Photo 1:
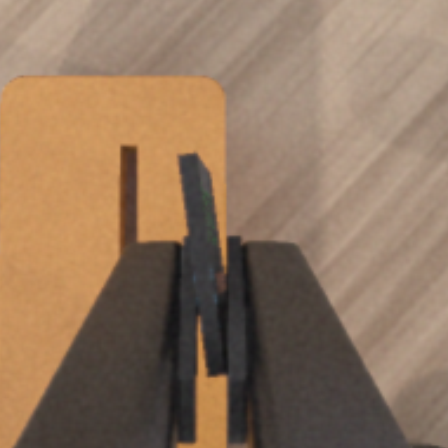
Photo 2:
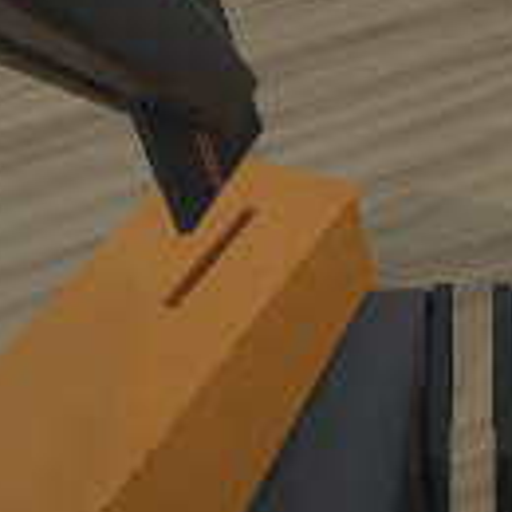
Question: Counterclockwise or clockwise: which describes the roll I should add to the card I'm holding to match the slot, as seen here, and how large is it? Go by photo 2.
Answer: Clockwise, 8°.
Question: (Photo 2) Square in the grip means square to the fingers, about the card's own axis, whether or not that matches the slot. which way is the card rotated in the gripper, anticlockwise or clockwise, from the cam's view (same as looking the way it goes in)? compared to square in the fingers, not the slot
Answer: anticlockwise
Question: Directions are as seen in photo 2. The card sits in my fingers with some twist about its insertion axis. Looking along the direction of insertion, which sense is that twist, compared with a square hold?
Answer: Counterclockwise
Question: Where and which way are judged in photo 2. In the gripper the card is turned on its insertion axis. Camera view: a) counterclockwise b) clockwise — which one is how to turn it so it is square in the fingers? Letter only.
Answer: b
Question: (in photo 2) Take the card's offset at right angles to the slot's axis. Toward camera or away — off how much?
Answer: 13.8 mm toward the camera.
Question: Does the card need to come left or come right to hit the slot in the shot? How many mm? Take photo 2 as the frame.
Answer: Left, 5.1 mm
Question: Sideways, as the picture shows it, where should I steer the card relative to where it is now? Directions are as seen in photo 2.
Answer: Further left
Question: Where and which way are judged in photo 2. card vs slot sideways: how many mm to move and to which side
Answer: 5.1 mm, left
